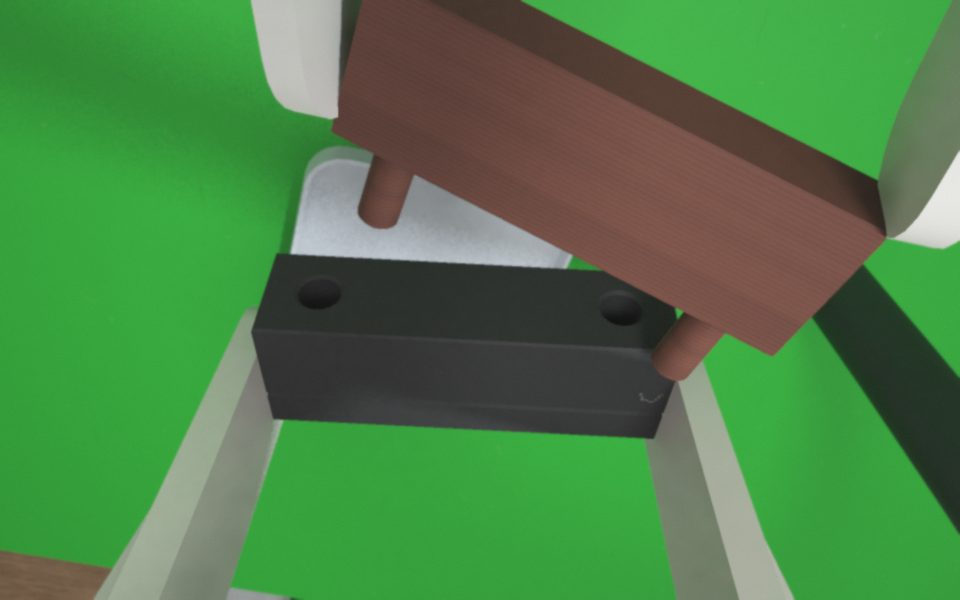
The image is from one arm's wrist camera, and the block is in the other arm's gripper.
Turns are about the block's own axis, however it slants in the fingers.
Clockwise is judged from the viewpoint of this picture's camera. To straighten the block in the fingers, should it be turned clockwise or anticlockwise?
Anticlockwise
